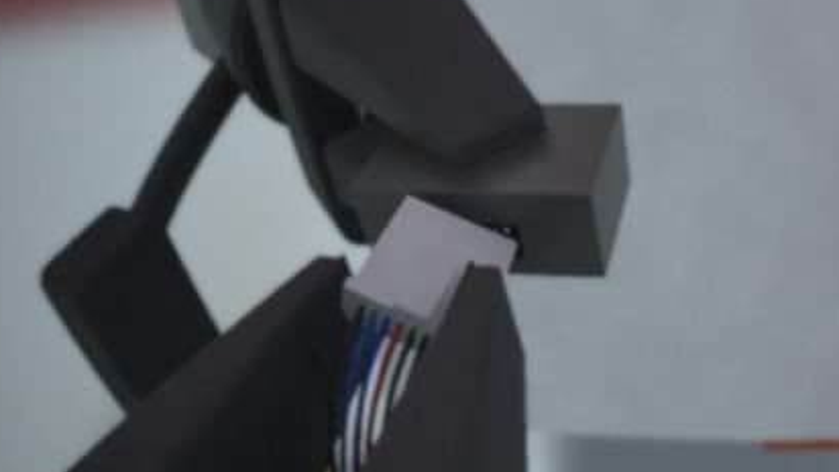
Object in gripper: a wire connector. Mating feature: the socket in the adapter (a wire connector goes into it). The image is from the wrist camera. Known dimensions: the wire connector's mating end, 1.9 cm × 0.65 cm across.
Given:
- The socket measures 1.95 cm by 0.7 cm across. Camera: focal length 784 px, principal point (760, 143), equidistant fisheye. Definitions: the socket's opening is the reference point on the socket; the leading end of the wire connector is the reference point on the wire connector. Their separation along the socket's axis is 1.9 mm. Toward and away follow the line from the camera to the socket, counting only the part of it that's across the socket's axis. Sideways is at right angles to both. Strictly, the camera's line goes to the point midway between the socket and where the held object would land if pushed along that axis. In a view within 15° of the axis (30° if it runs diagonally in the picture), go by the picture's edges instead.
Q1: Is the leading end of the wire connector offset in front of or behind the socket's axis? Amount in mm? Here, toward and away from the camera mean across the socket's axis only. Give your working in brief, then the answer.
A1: Leading end at (458, 231), socket at (465, 239)
Gap along the axis ≈ 1.9 mm
Pushed straight in, it lands at (462, 224)
Its miss has a component of 12.2 px toward the viewer
Scale that way ≈ 4.35 px/mm
Offset = 12.2 / 4.35 = 2.8 mm
So: 2.8 mm in front
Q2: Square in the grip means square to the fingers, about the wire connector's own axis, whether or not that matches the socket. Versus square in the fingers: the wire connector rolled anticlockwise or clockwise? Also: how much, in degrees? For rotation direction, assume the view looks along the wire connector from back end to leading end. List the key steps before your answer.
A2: Across its leading end, its midline runs from (405, 208) to (513, 255)
Square in the fingers, that would run from (407, 228) to (513, 235)
So it's rolled about 26° clockwise
So: 26° clockwise
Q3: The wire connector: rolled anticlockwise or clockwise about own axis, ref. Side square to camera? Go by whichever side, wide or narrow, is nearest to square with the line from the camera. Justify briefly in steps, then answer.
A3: Across its leading end, its midline runs from (405, 208) to (513, 255)
Square to the camera, that would run from (407, 201) to (510, 261)
So it's rolled about 10° anticlockwise
So: anticlockwise
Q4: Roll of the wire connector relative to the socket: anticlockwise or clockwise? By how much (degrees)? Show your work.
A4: Across its leading end, its midline runs from (405, 208) to (513, 255)
Matched to the socket, that would run from (407, 228) to (513, 235)
So it's rolled about 26° clockwise
So: 26° clockwise
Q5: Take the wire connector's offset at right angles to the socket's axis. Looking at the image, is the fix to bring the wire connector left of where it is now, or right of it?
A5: The fix is to bring it right.
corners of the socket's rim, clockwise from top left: (407, 220), (517, 224), (525, 258), (418, 253)
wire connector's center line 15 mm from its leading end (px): (424, 296)
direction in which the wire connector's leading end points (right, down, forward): [0.06, -0.54, 0.84]
